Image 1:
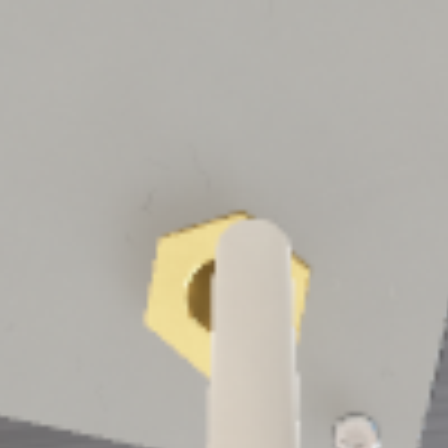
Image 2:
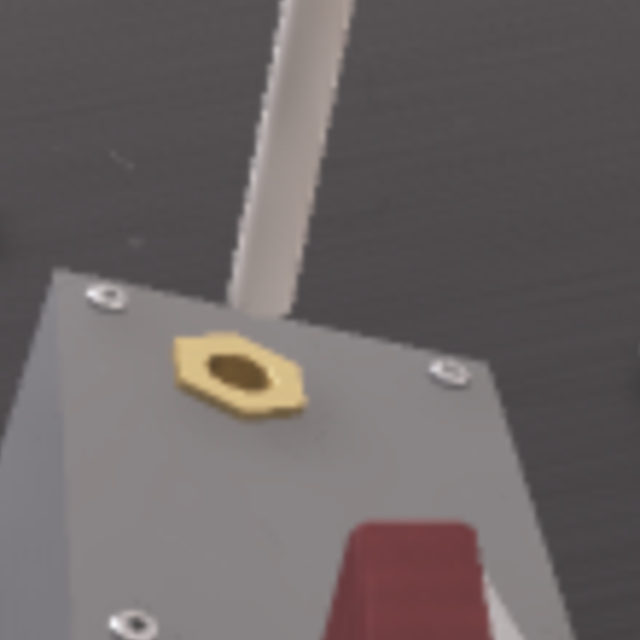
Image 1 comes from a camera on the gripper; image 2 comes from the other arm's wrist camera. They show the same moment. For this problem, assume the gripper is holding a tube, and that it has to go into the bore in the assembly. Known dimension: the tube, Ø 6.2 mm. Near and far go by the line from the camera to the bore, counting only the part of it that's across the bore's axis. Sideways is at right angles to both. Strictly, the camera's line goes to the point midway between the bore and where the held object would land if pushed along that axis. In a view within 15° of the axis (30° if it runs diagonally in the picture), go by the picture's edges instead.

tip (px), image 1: (252, 255)
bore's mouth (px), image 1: (226, 297)
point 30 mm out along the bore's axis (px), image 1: (170, 410)
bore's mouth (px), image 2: (240, 371)
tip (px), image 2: (259, 301)
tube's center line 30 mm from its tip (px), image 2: (313, 26)
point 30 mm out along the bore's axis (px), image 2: (329, 119)
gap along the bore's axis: 13 mm
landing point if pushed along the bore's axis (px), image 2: (221, 409)
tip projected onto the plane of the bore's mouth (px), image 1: (273, 213)

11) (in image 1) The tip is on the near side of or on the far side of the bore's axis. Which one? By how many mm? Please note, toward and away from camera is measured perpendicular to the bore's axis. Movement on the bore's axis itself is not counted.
near side, 9 mm

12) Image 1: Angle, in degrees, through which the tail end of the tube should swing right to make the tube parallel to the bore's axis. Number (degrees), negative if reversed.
-7

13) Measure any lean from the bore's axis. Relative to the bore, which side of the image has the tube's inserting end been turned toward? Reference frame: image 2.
Right

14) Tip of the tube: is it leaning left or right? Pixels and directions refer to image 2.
Right.
